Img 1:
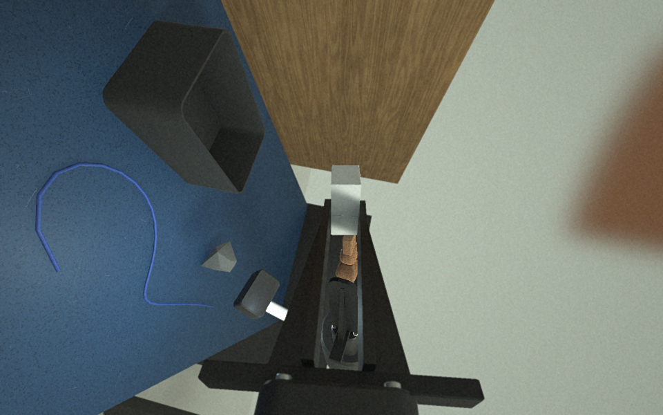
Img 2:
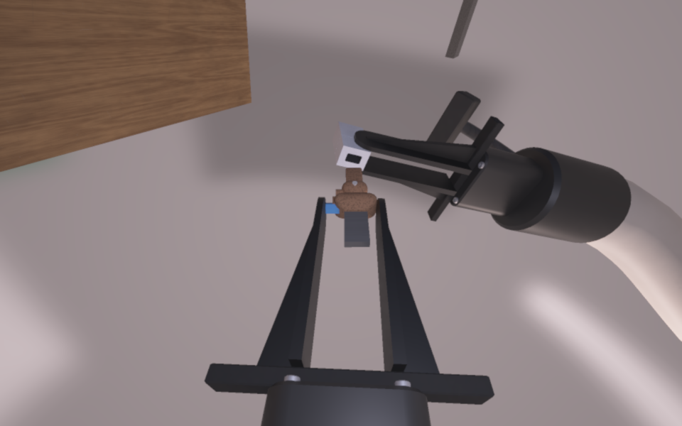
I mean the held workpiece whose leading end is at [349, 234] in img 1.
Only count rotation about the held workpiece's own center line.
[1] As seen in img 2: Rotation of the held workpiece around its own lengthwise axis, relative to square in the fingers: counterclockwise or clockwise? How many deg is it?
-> 0°
